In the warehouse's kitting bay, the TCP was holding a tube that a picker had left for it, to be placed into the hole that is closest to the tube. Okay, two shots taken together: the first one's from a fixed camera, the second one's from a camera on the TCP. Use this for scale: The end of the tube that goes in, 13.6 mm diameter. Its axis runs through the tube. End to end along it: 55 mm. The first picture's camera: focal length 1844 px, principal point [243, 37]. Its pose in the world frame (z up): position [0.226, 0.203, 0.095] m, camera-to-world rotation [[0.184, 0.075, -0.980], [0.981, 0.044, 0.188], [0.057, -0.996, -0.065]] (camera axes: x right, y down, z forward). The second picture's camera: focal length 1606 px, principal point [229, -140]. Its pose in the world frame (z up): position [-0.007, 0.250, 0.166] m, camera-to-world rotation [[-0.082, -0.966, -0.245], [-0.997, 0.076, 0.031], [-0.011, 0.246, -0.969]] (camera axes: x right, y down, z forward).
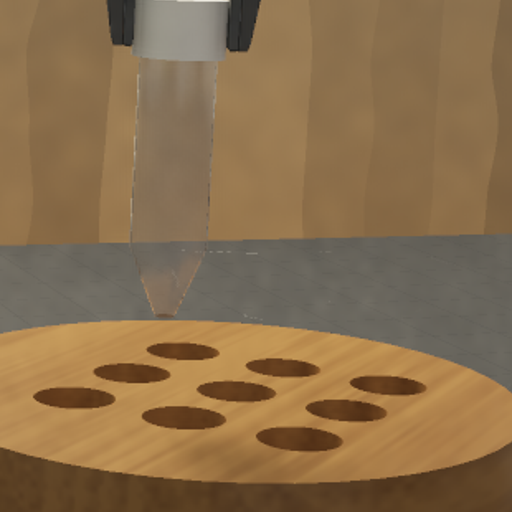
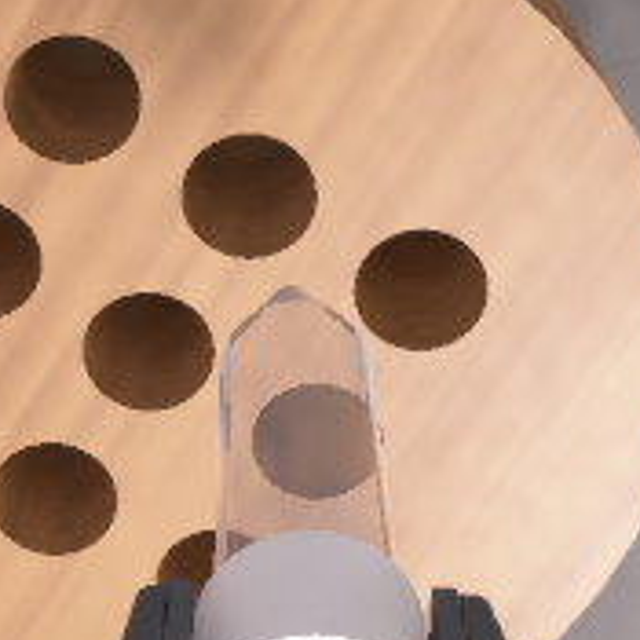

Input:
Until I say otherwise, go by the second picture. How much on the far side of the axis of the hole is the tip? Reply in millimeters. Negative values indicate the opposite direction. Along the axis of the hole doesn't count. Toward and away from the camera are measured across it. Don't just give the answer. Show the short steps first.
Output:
The second picture: tip at [292, 300], hole at [249, 196]
The first picture: tip at [164, 316], hole at [183, 417]
Let g be the gap along the axis, d the offset away from the second picture's camera, and s the offset to the right in the second picture
s ≈ 4.1 mm
In the second picture it looks 9.9 mm out along the axis: 0.44 g + 0.9 d - 0.02 s = 9.9
In the first picture it looks 17.1 mm out along the axis: 0.96 g + 0.26 d - 0.03 s = 17.1
Solving: g = 17.2 mm, d = 2.7 mm
Answer: 2.7

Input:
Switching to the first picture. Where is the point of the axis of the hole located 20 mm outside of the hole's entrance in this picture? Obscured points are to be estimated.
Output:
[190, 304]

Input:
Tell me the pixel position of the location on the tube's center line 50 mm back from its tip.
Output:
[180, 30]

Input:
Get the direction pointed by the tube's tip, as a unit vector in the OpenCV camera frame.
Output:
[-0.06, 1.00, 0.07]

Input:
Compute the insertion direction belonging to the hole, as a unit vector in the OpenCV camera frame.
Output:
[-0.06, 1.00, 0.07]

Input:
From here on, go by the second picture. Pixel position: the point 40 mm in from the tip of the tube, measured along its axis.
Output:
[306, 578]

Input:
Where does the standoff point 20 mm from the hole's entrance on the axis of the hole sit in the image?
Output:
[249, 290]

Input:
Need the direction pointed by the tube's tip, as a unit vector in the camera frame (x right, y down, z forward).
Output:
[0.01, -0.25, 0.97]

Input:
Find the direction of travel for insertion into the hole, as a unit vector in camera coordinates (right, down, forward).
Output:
[0.01, -0.25, 0.97]

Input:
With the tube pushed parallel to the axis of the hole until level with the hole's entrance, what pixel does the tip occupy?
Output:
[287, 218]

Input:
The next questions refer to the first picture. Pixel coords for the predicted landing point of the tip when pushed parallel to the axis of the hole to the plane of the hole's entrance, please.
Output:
[159, 412]
